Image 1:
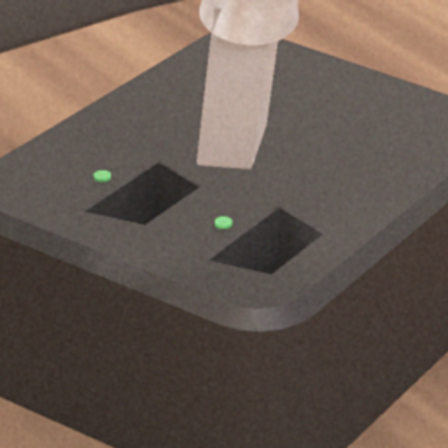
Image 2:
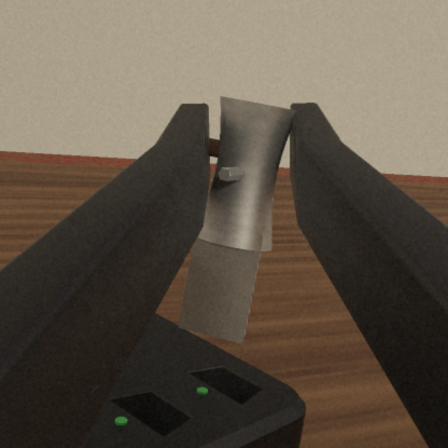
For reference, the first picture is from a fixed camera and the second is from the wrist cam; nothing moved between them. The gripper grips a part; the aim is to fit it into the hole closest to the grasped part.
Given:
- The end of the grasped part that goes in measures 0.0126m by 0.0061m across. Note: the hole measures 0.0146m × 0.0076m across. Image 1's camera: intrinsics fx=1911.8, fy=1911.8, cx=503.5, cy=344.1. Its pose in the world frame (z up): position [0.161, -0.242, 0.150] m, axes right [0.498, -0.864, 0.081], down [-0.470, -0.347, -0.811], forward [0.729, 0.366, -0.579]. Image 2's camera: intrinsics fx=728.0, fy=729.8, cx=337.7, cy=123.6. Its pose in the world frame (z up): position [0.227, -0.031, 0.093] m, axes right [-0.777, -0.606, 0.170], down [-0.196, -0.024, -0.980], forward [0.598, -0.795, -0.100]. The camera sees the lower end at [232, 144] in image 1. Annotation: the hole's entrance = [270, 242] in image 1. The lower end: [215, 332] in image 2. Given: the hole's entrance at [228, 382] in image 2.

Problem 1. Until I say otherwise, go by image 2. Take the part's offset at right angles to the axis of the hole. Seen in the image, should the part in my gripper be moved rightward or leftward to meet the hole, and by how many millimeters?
Rightward, 3.9 mm

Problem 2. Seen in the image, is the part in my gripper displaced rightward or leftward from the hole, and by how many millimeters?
Leftward, 3.9 mm

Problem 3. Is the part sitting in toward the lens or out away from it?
in

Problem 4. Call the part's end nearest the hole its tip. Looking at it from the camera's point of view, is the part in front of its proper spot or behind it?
front

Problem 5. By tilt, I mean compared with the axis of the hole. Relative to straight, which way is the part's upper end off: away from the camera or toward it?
Its upper end is off away from the camera.

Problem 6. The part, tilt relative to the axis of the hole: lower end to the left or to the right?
Left

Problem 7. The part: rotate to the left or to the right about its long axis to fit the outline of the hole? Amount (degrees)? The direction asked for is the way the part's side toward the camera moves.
Left, 25°
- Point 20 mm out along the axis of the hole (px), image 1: [272, 92]
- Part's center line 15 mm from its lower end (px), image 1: [247, 29]
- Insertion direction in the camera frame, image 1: [-0.08, 0.81, 0.58]
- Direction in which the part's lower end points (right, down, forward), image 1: [-0.19, 0.80, 0.57]
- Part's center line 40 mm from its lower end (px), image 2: [256, 119]
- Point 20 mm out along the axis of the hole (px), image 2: [244, 282]
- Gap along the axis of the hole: 11.3 mm
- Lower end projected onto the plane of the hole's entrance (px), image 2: [206, 389]
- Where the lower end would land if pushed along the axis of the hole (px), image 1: [232, 226]
